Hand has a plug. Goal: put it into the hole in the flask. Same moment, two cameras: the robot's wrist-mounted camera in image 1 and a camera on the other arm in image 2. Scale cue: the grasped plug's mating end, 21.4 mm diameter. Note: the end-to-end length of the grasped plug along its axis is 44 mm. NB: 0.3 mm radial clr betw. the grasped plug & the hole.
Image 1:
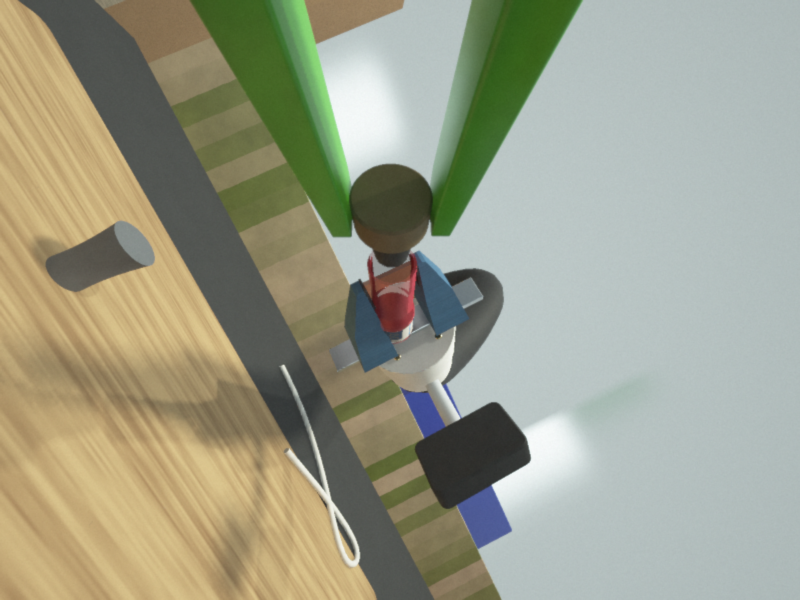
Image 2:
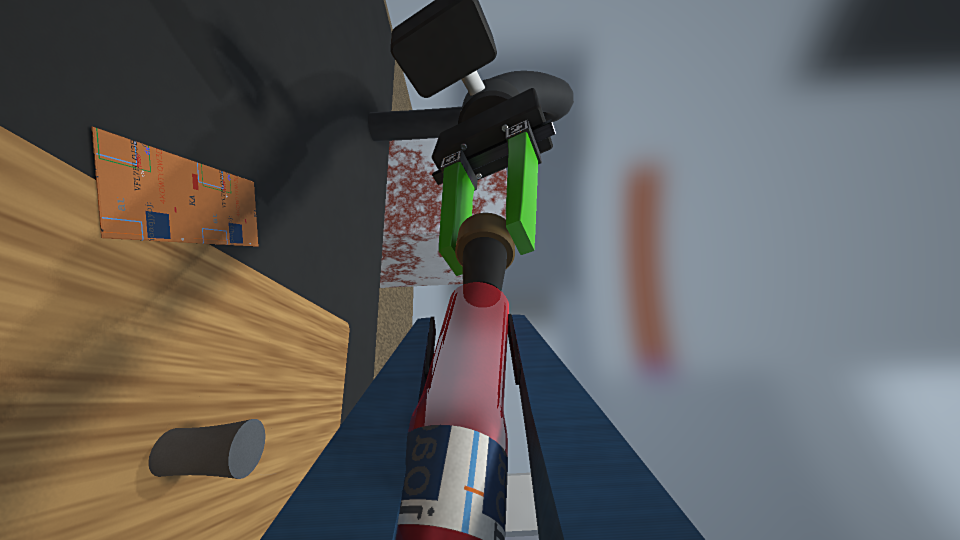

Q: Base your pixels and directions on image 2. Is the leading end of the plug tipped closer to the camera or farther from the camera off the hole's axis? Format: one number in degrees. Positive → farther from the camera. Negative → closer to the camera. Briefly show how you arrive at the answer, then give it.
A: Leading end at (481, 295)
30 mm back along its center line: (485, 252)
If it were straight, that would be at (488, 257)
The difference has a component of 5.5 px closer to the camera
At about 1.67 px/mm, that's 5.5 / 1.67 = 3.3 mm
Its back end leans asin(3.3 / 30) = 6° that way, so its leading end points farther from the camera
=> 6
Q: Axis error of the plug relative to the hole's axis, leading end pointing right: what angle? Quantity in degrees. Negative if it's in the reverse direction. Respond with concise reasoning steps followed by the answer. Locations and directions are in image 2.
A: Leading end at (481, 295)
30 mm back along its center line: (485, 252)
If it were straight, that would be at (488, 257)
The difference has a component of 3.9 px left
At about 1.98 px/mm, that's 3.9 / 1.98 = 2.0 mm
Its back end leans asin(2.0 / 30) = 4° that way, so its leading end points right
=> 4
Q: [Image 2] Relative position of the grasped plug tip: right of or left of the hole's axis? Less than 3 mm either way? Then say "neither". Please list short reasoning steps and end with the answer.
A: Leading end at (481, 295), hole at (478, 306)
Gap along the axis ≈ 8.6 mm
Pushed straight in, it lands at (479, 308)
Its miss has a component of 1.1 px right
Scale that way ≈ 2.43 px/mm
Offset = 1.1 / 2.43 = 0.5 mm
=> neither
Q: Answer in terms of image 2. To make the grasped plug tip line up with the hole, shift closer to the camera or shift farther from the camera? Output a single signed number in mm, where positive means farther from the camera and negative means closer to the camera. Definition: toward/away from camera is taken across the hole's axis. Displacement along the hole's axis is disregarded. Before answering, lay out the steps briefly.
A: Image 2: leading end at (481, 295), hole at (478, 306)
Image 1: leading end at (391, 251), hole at (392, 263)
Let g be the gap along the axis, d the offset away from image 2's camera, and s the offset to the right in image 2
s ≈ 0.4 mm
In image 2 it looks 5.0 mm out along the axis: 0.66 g - 0.75 d = 5.0
In image 1 it looks 5.4 mm out along the axis: 0.52 g + 0.72 d + 0.46 s = 5.4
Solving: g = 8.7 mm, d = 1.0 mm
=> -1.0
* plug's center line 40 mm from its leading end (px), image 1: (391, 202)
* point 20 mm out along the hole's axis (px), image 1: (391, 239)
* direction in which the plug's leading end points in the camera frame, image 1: [-0.02, 0.31, 0.95]
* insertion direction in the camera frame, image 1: [-0.01, 0.43, 0.90]
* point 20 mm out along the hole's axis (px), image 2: (483, 277)
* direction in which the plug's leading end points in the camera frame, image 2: [-0.06, 0.66, -0.75]
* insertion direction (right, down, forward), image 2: [-0.11, 0.57, -0.82]
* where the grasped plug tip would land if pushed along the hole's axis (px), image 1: (391, 261)
